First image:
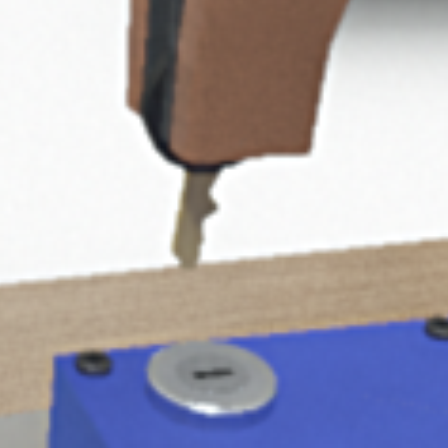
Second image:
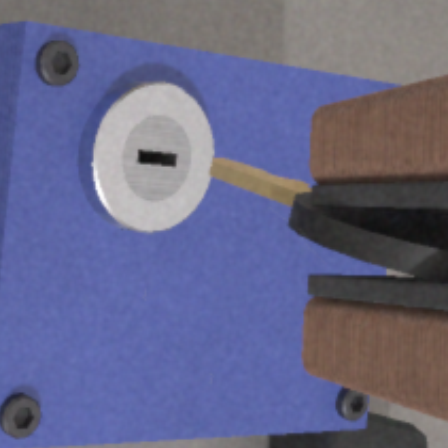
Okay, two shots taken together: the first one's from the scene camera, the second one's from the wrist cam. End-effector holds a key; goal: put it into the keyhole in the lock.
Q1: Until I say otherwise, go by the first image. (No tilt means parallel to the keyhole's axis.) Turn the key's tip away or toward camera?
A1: toward

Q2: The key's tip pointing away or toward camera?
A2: away

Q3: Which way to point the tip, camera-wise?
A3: Toward the camera.

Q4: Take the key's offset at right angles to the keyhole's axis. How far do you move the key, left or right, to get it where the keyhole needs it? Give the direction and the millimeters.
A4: 6.7 mm right

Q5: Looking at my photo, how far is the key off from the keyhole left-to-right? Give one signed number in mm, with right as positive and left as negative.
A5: -6.7 mm

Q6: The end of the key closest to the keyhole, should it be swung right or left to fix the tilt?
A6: It should be swung right.

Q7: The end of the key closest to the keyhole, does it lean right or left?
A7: It leans left.

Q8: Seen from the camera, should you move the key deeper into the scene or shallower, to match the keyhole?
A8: Deeper

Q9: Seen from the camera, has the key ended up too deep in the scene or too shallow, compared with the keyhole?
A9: Too shallow

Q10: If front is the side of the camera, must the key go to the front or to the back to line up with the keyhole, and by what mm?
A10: To the back, 3.4 mm.
